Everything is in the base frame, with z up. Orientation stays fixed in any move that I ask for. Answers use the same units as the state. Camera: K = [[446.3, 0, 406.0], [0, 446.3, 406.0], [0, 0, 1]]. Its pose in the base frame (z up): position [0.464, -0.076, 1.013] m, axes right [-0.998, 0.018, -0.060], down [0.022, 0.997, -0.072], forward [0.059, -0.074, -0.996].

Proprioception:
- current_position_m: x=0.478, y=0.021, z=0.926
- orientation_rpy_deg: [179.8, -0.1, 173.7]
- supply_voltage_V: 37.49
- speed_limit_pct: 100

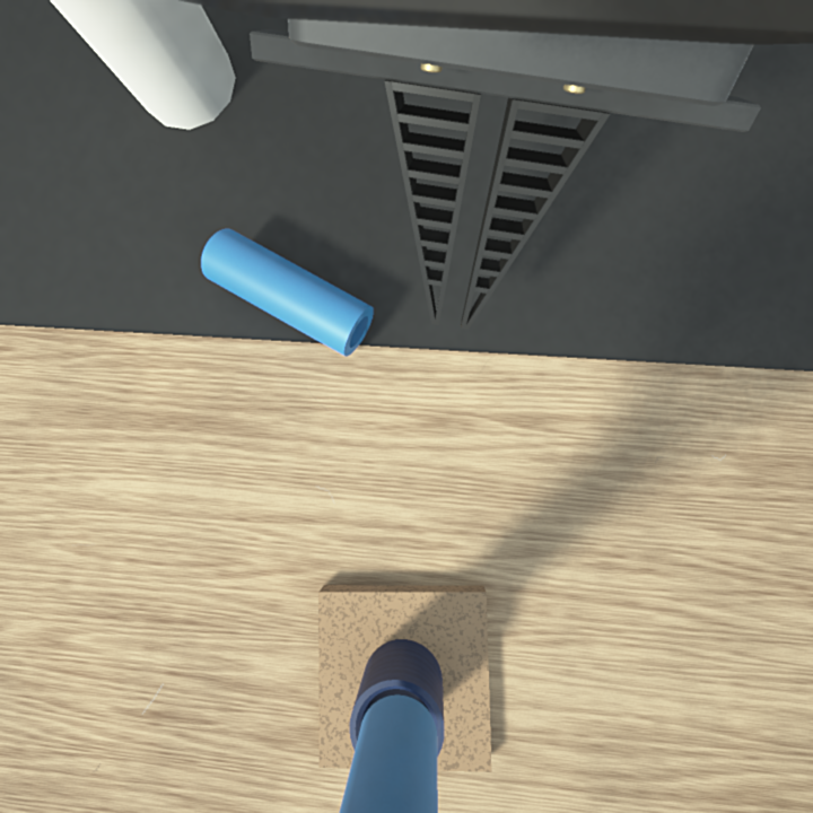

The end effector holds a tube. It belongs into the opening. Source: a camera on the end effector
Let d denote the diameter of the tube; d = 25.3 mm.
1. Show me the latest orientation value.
[179.8, -0.1, 173.7]
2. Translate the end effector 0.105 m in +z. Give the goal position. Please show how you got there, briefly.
Now at x=0.478, y=0.021, z=0.926
Move by x=0.000, y=0.000, z=0.105
x: 0.478 + 0.000 = 0.478
y: 0.021 + 0.000 = 0.021
z: 0.926 + 0.105 = 1.031
So: x=0.478, y=0.021, z=1.031
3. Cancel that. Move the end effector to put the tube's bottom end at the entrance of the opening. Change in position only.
x=0.002, y=0.007, z=-0.014
